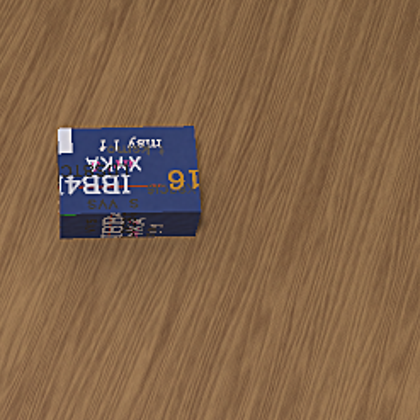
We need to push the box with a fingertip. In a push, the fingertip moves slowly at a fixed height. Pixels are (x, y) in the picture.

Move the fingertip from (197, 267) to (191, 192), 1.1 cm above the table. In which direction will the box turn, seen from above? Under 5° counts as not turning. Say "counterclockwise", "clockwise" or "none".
counterclockwise
